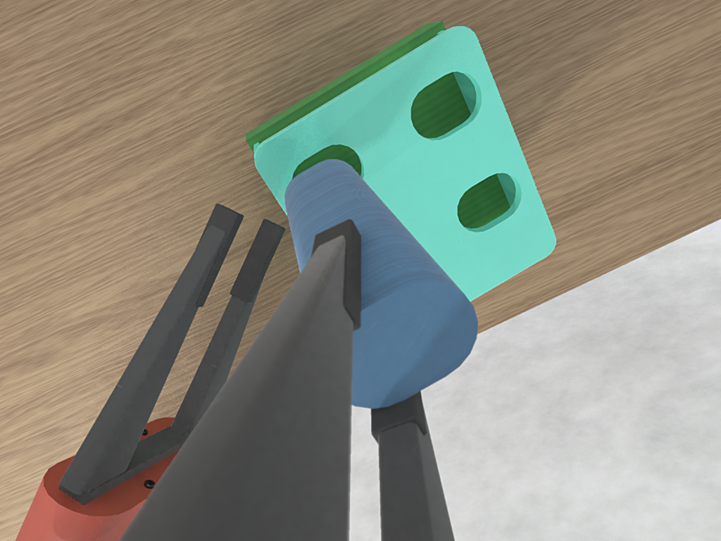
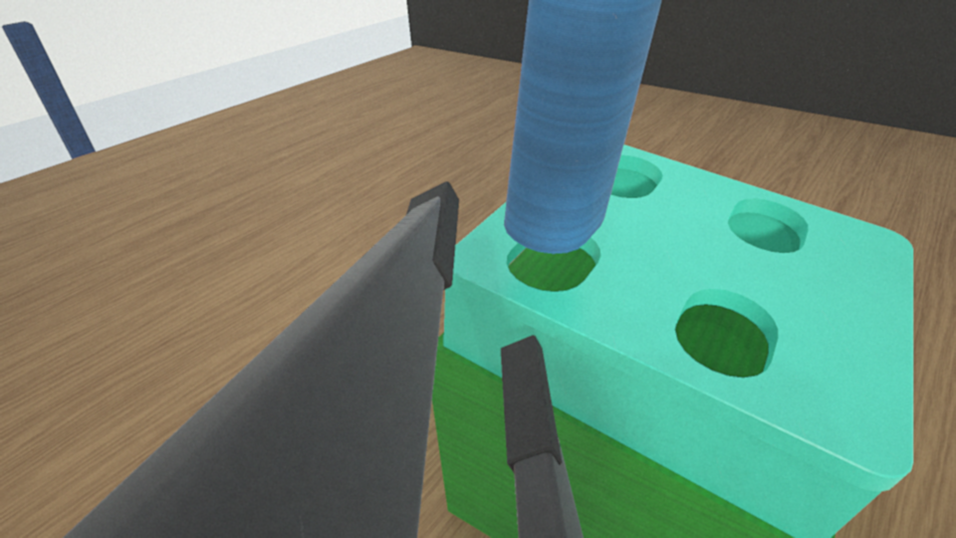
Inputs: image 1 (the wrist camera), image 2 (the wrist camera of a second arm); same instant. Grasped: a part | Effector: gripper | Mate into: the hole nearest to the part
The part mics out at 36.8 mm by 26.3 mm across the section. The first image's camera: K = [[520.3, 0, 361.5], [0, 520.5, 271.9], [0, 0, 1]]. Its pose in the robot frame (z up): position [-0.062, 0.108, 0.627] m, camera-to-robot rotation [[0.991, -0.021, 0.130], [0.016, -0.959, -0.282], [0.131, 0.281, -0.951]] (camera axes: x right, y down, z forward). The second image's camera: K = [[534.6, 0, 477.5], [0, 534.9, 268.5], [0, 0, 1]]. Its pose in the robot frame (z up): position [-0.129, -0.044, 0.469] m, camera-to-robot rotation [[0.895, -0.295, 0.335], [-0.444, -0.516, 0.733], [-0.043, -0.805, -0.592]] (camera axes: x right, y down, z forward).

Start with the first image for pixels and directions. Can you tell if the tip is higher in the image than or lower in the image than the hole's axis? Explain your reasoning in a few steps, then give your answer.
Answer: Tip at (322, 192), hole at (328, 177)
Gap along the axis ≈ 18.8 mm
Pushed straight in, it lands at (317, 183)
Its miss has a component of 5.6 px down in the image
Scale that way ≈ 1.98 px/mm
Offset = 5.6 / 1.98 = 2.8 mm
Answer: Lower
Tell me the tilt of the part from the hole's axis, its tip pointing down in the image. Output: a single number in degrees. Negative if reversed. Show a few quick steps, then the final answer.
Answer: Tip at (322, 192)
50 mm back along its center line: (338, 224)
If it were straight, that would be at (338, 224)
The difference has a component of 0.0 px up in the image
At about 2.52 px/mm, that's 0.0 / 2.52 = 0.0 mm
Its back end leans asin(0.0 / 50) = 0° that way
Answer: 0
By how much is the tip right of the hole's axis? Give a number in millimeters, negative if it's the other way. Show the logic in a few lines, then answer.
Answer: Tip at (322, 192), hole at (328, 177)
Gap along the axis ≈ 18.8 mm
Pushed straight in, it lands at (317, 183)
Its miss has a component of 10.5 px left
Scale that way ≈ 1.99 px/mm
Offset = 10.5 / 1.99 = 5.3 mm
Answer: -5.3
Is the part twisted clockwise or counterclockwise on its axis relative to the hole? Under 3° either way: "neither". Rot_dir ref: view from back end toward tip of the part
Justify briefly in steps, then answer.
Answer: Across its tip, its midline runs from (288, 212) to (356, 173)
Matched to the hole, that would run from (289, 212) to (355, 172)
So it's rolled about 1° clockwise
Answer: neither
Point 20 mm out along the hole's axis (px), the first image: (334, 187)
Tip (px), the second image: (554, 218)
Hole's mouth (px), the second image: (554, 255)
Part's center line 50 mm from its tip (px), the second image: (585, 53)
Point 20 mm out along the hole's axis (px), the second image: (564, 206)
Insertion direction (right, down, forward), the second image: [-0.06, 0.76, 0.64]
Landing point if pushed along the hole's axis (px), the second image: (546, 264)
